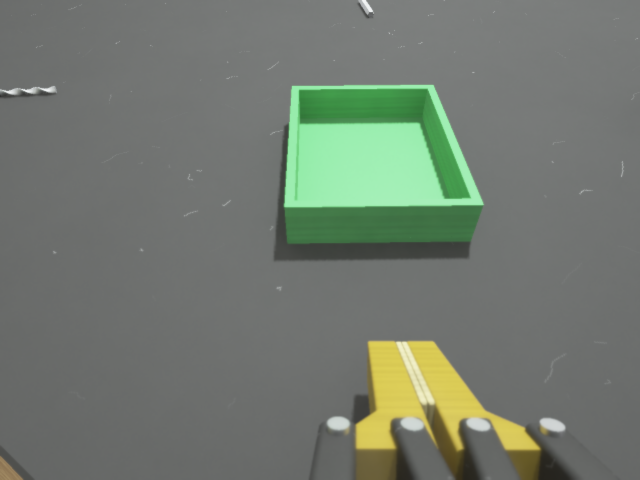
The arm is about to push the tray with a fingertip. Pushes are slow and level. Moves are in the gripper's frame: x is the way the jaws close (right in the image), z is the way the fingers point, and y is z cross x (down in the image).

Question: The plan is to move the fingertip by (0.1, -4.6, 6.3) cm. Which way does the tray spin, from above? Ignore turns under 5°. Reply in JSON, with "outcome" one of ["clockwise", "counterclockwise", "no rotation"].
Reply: {"outcome": "no rotation"}

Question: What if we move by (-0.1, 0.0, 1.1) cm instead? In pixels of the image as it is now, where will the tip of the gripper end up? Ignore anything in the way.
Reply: (391, 346)

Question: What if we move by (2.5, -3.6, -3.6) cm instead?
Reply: (545, 283)

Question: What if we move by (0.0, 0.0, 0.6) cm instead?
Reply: (397, 353)

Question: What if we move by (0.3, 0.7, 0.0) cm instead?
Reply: (409, 381)
